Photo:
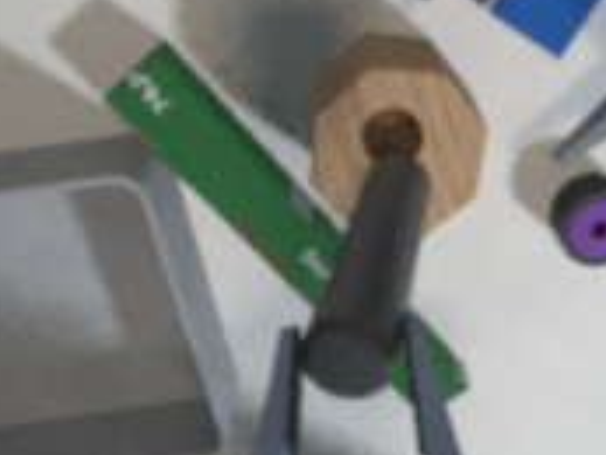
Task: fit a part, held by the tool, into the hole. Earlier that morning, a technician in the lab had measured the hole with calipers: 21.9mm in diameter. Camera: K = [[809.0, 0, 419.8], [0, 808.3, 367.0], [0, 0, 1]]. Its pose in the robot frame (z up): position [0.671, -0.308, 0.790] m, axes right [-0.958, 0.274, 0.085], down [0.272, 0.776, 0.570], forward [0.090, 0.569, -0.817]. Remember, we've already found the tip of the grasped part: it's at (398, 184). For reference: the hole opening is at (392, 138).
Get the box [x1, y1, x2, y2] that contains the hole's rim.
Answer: [361, 107, 423, 168]
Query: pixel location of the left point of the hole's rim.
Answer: (361, 143)
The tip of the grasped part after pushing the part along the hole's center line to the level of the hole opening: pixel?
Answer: (393, 151)
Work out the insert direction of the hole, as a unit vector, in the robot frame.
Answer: [0.00, 0.00, -1.00]
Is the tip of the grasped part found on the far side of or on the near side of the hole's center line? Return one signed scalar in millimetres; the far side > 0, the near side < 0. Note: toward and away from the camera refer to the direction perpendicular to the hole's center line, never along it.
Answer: 5
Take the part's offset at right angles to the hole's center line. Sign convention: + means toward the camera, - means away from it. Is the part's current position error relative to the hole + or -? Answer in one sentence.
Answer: The error is -.
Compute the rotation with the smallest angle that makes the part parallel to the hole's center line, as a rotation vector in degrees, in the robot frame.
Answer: [-4, -9, 0]
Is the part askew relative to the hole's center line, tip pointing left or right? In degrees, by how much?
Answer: right, 9°
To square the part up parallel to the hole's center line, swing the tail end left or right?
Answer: right
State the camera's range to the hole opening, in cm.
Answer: 29.3 cm
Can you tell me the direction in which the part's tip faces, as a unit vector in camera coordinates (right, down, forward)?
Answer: [0.08, -0.56, 0.83]
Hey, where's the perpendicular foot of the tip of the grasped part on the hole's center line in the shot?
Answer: (397, 170)
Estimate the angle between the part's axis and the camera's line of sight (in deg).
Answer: 22°
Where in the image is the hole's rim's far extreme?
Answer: (397, 168)
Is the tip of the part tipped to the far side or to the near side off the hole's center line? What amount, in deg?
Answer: far side, 2°
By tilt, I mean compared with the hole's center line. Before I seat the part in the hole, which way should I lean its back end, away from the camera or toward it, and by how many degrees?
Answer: Away from the camera, by 2 degrees.
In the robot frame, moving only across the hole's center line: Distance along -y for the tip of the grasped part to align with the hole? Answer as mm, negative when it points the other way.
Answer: 4
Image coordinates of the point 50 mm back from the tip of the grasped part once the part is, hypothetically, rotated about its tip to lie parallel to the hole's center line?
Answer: (410, 255)
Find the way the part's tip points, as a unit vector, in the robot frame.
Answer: [-0.16, 0.06, -0.99]
